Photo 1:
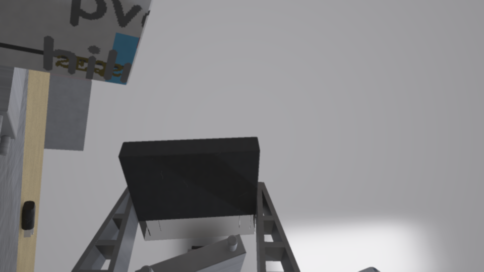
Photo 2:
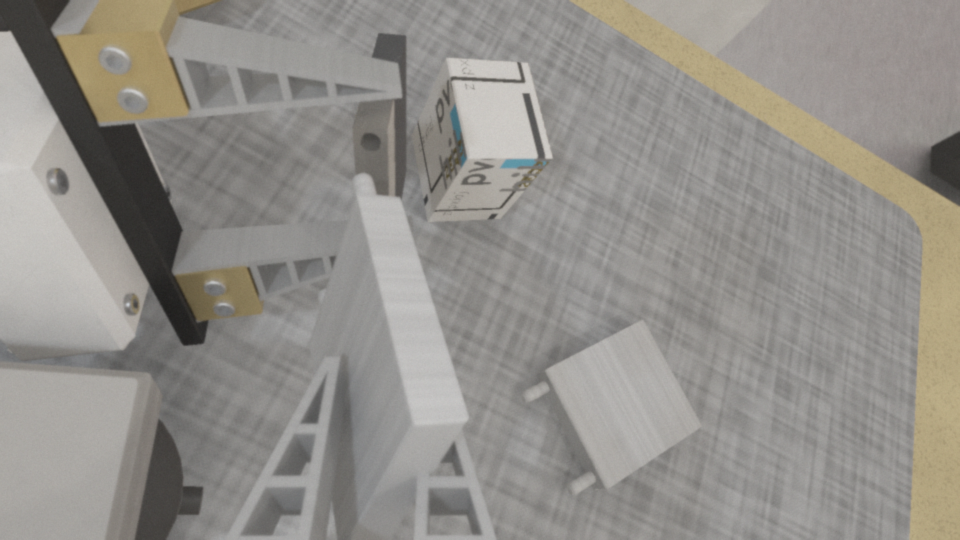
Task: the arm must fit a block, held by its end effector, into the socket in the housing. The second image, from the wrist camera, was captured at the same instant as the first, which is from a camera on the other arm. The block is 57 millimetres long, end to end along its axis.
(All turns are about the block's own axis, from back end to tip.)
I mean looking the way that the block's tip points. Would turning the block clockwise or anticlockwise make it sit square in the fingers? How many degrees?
20 deg anticlockwise

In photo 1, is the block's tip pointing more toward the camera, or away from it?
toward

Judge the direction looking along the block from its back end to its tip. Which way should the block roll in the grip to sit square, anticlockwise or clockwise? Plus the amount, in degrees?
20 deg anticlockwise
